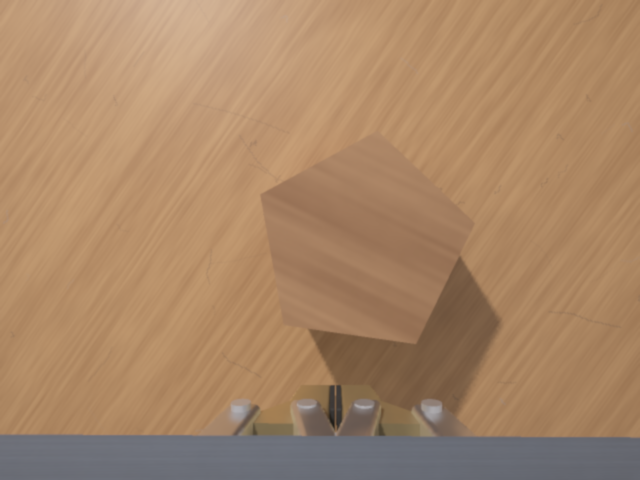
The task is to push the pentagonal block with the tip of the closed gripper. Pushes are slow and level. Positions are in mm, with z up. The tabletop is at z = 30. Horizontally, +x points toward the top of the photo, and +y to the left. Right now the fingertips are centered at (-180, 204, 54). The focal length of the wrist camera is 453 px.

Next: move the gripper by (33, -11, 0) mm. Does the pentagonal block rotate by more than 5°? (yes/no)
yes

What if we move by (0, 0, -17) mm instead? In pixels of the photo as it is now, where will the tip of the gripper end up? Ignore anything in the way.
(335, 402)

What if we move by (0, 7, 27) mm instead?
(302, 475)
